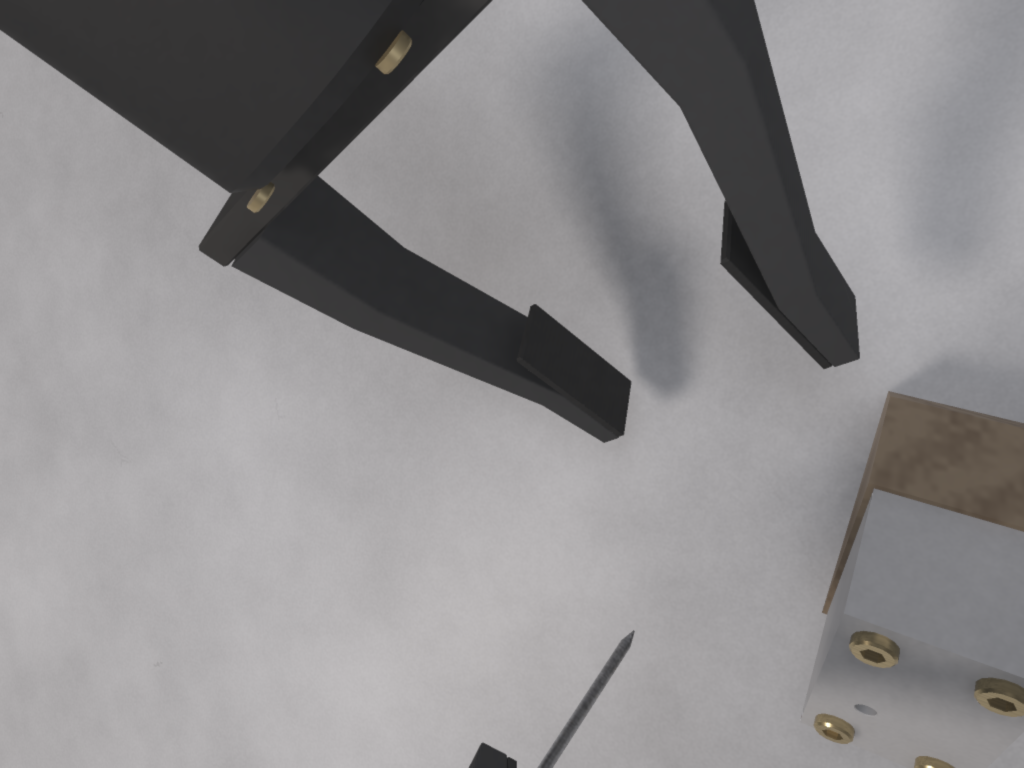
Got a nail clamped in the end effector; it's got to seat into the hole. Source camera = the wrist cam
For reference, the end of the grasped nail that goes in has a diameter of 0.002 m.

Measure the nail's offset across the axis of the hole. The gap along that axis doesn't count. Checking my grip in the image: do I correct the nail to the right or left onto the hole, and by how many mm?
Right, 39.7 mm
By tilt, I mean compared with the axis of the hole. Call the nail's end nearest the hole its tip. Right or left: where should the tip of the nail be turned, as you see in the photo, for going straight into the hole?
left
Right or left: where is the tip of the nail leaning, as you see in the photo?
right
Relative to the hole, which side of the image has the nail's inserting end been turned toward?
Right
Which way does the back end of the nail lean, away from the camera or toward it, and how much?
Toward the camera, 3.5 degrees.
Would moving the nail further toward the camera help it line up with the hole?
No
